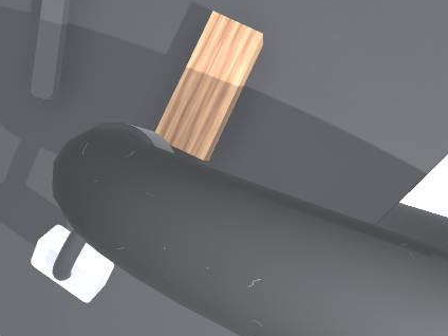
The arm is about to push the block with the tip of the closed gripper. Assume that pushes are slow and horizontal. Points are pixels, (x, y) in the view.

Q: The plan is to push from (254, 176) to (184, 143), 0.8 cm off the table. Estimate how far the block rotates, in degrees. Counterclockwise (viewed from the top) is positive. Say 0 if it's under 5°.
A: -29
